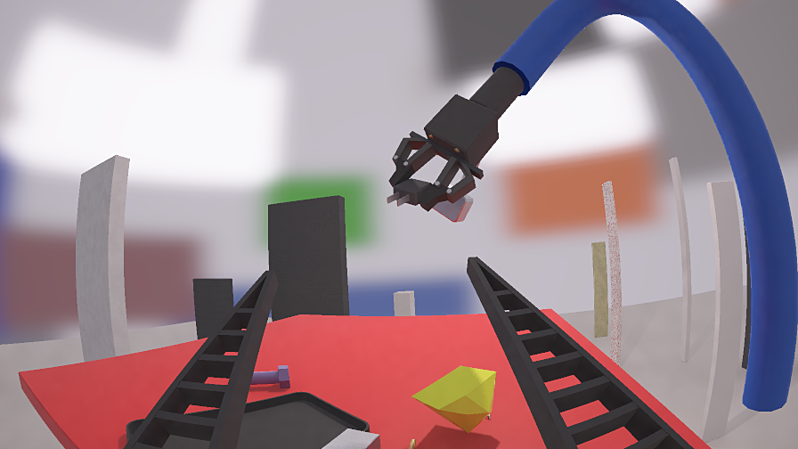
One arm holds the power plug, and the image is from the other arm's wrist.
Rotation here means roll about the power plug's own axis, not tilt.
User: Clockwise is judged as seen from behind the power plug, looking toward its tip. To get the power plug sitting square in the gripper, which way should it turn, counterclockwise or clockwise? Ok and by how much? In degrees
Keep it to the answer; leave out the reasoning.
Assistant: counterclockwise, 18°
